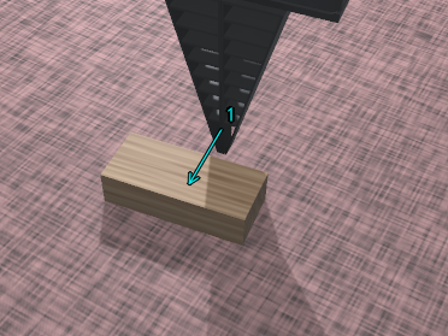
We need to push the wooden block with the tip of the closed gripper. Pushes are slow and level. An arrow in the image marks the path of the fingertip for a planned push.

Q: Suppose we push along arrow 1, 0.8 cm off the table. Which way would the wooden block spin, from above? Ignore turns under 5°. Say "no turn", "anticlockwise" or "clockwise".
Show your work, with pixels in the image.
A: The push goes from (221, 129) to (189, 183).
In the image, it goes mostly down.
The center of mass is at (184, 187). Projected to the push's height, it's at (185, 192).
The push's line passes through the center of mass.
Pushing down, through the center of mass, slides it with almost no turn.
Answer: no turn
